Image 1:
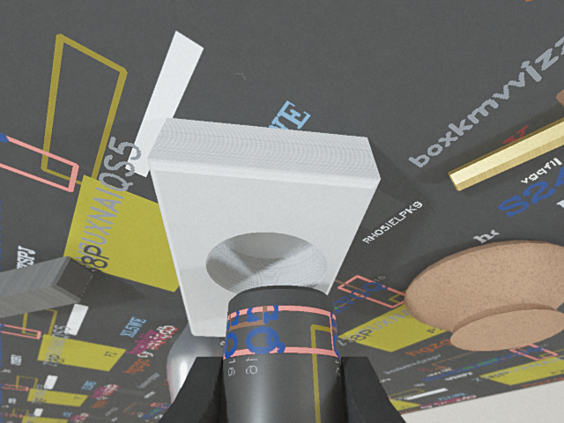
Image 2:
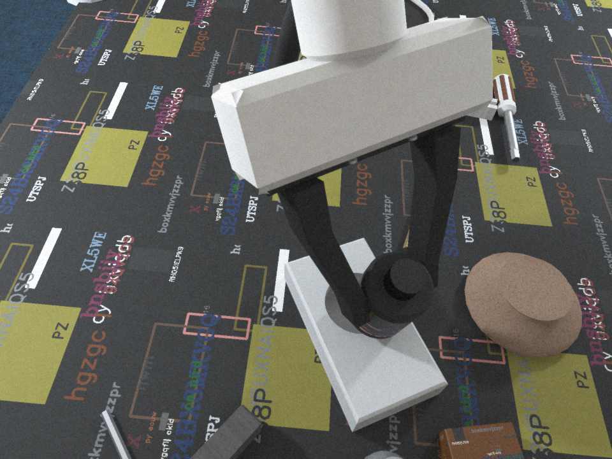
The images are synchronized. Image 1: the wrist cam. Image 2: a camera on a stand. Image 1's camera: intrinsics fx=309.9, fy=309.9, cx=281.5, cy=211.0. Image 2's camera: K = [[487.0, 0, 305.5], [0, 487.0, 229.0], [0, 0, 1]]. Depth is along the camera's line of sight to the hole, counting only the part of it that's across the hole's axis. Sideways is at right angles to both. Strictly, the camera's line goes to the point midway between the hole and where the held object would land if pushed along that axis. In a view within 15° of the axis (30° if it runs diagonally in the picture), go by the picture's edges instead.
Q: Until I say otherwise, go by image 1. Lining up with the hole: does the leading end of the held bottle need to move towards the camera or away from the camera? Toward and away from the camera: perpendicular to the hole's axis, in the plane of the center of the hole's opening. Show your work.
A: Image 1: leading end at x=281, y=300, hole at x=266, y=270
Image 2: leading end at x=376, y=308, hole at x=358, y=302
Let g be the gap along the axis, d the offset away from image 1's camera, and s the offset to the right in image 1
s ≈ 5.5 mm
In image 1 it looks 10.9 mm out along the axis: 0.85 g + 0.53 d - 0.02 s = 10.9
In image 2 it looks -0.5 mm out along the axis: 0.47 g - 0.61 d + 0.64 s = -0.5
Solving: g = 6.0 mm, d = 11.2 mm
Final answer: Towards

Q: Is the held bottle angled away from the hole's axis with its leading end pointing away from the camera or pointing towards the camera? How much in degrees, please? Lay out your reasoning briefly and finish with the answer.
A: If it were straight, the held bottle would be seen about 63° from end-on
It's seen about 74° from end-on
Its back end leans 74 - 63 = 11° away from the camera, so its leading end points towards the camera
Final answer: Towards, 11 degrees

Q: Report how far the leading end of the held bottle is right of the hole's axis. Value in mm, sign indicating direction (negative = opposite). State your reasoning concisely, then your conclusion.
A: Leading end at x=281, y=300, hole at x=266, y=270
Gap along the axis ≈ 6.0 mm
Pushed straight in, it lands at x=281, y=285
Its miss has a component of 14.7 px right
Scale that way ≈ 2.67 px/mm
Offset = 14.7 / 2.67 = 5.5 mm
Final answer: 5.5

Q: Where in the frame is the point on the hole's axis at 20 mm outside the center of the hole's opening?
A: x=264, y=324

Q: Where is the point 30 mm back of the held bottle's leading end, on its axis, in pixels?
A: x=281, y=393

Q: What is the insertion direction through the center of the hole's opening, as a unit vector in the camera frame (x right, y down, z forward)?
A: [0.00, -0.73, 0.68]

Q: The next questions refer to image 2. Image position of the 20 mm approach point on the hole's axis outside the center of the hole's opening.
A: x=362, y=287

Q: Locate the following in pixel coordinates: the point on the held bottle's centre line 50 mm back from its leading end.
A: x=402, y=282

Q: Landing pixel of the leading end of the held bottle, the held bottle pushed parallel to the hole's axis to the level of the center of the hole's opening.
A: x=374, y=312
